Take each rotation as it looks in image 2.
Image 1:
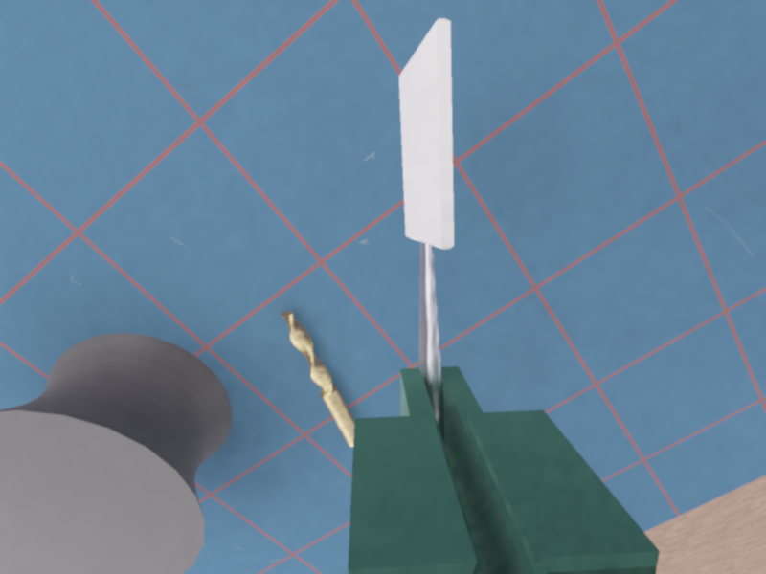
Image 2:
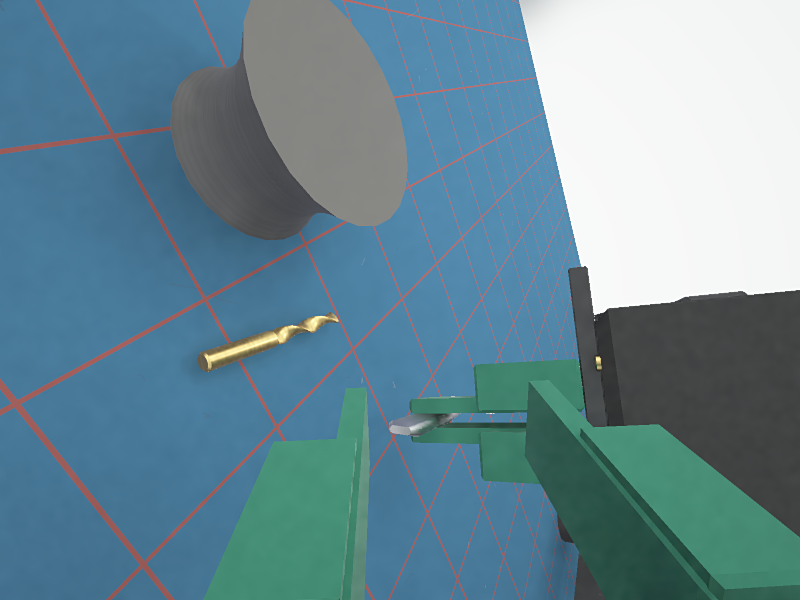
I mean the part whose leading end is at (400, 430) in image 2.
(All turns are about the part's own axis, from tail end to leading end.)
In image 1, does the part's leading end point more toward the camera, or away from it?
away
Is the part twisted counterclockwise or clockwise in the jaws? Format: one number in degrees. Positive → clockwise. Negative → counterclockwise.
+7
